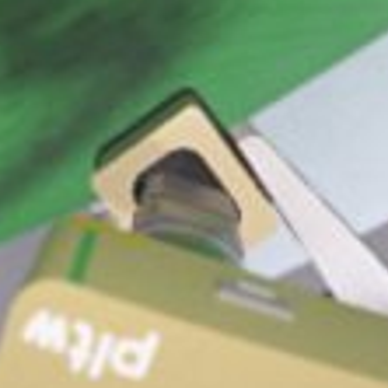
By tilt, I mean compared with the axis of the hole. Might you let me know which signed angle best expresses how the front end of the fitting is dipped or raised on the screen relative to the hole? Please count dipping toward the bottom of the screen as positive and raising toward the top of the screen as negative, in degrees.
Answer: -4°
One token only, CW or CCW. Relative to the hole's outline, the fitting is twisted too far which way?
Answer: CCW
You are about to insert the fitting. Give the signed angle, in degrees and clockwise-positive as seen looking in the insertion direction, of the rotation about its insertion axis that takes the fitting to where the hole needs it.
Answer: +34°
